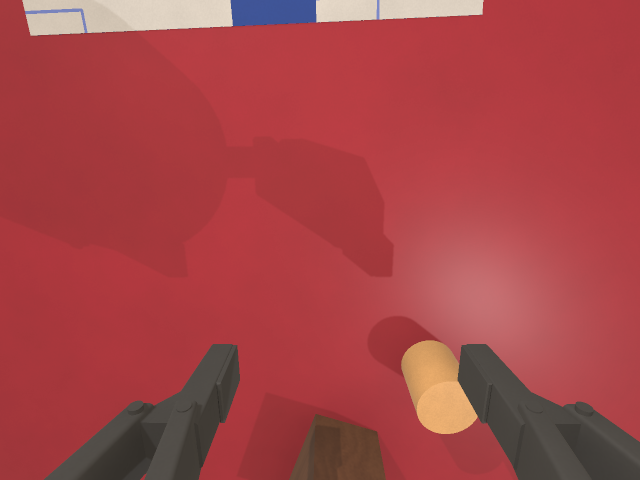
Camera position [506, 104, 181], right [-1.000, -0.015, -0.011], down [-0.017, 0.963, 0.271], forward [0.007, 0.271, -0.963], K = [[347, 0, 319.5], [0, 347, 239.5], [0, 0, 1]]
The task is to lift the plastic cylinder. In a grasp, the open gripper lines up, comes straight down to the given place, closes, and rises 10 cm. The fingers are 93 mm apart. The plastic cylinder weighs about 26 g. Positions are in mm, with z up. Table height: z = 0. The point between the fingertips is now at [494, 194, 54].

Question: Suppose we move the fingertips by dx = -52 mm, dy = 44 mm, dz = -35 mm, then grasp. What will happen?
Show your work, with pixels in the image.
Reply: Open fingertips: [350, 393] and [518, 393]
Their height above the table: 19 mm
Way in: clear.
The fingers overlap it by 18 mm from their tips.
Width at the pads: 31 mm
Once gripped, the pads press on it head-on.
Weight: about 26 g
Center of mass: [437, 383], 6 mm horizontally from the middle of where it's gripped
The pads can hold that.
Answer: It's held firmly, and lifts cleanly.

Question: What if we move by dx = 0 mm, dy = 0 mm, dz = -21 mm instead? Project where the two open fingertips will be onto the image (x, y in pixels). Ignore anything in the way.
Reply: [249, 335] and [442, 335]

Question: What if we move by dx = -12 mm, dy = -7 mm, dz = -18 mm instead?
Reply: [272, 327] and [471, 327]

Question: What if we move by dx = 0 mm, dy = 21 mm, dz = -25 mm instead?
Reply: [252, 367] and [435, 367]

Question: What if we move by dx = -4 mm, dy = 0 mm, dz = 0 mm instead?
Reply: [248, 362] and [468, 362]
